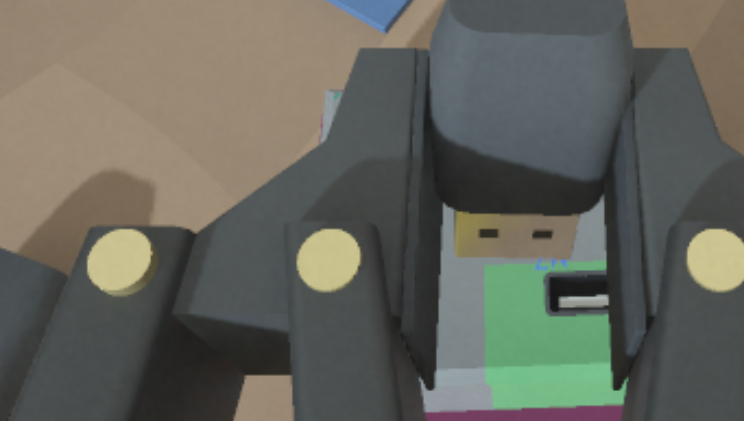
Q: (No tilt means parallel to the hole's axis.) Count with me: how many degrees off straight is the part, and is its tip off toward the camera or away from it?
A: 4 degrees, toward the camera.
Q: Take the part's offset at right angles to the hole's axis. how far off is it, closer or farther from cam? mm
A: closer, 5.9 mm
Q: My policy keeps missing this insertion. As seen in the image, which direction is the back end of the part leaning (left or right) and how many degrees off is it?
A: Right, 3 degrees
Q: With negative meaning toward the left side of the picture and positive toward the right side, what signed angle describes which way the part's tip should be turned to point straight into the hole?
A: +3°
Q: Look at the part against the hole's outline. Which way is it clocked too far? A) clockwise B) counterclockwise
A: A
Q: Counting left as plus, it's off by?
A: 10.0 mm
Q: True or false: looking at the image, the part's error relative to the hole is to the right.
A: False
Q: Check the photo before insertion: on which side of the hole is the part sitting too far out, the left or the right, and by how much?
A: The left, 10.0 mm
